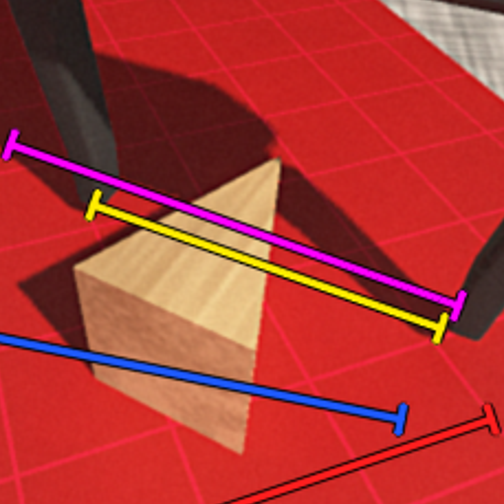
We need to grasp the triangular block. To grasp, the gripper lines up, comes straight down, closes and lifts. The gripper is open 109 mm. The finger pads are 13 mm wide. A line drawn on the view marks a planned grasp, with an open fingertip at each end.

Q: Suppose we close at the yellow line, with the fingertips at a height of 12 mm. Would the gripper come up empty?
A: No
